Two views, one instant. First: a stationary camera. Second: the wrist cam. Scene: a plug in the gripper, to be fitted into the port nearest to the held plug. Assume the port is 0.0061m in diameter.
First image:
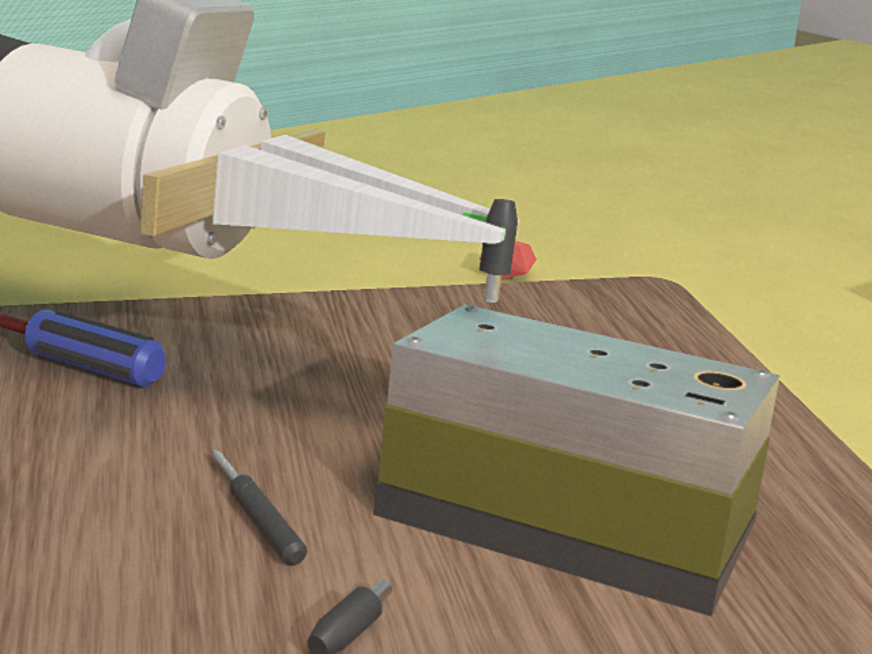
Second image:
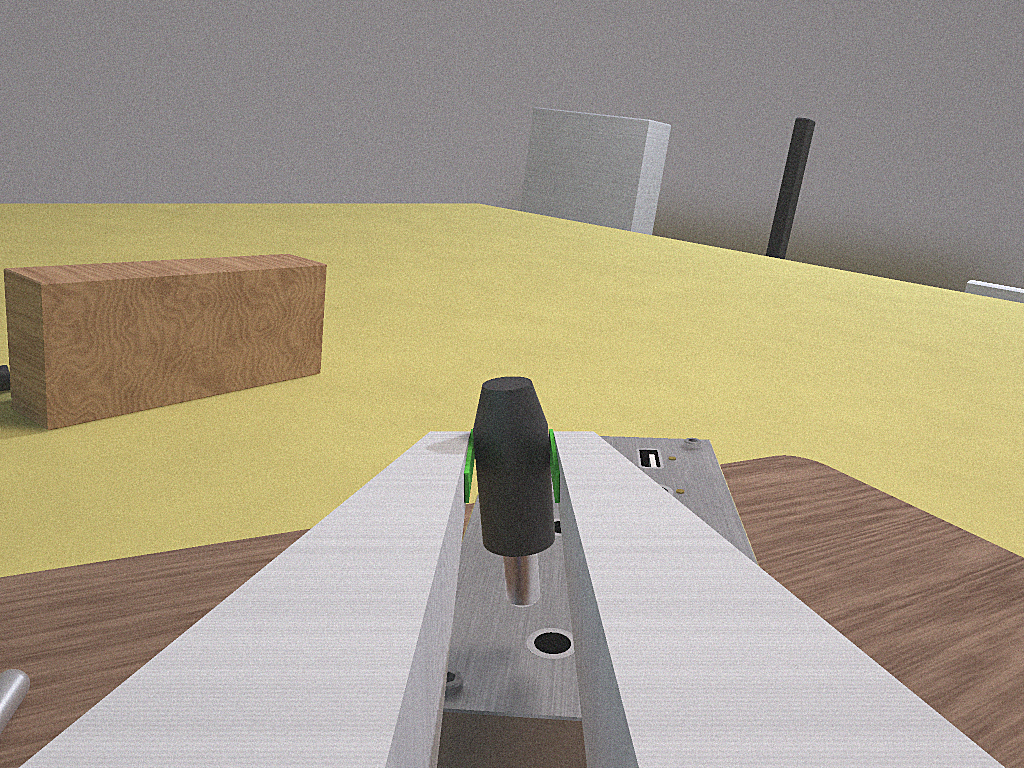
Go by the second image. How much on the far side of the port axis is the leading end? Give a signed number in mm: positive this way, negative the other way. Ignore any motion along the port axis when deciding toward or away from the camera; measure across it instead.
-1.0
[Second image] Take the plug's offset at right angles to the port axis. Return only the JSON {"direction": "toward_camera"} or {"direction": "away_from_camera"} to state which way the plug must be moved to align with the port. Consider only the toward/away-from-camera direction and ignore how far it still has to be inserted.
{"direction": "away_from_camera"}
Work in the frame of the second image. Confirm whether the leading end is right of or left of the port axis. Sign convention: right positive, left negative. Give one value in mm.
-4.8
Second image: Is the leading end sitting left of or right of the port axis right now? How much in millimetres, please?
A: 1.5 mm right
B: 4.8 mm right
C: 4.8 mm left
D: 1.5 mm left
C
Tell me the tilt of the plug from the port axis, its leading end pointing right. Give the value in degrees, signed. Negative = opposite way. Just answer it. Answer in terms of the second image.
4
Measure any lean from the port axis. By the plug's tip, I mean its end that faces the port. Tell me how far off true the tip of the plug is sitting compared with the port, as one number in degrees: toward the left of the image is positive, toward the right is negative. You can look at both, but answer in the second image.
-4°
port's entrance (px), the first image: [486, 327]
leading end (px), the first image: [490, 301]
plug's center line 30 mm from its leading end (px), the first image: [502, 219]
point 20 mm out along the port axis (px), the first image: [492, 273]
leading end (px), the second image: [523, 600]
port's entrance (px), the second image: [552, 643]
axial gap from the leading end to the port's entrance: 8.4 mm
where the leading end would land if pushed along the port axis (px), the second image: [523, 645]
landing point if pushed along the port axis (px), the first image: [488, 323]
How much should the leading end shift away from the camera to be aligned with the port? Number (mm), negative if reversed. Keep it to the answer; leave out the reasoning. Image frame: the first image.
-4.9
